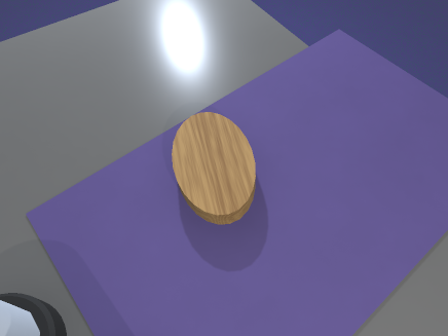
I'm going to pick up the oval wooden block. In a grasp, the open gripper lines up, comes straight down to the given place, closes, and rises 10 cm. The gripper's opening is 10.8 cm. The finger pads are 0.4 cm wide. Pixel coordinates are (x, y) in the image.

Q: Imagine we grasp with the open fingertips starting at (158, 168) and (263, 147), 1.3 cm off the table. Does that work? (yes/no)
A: yes
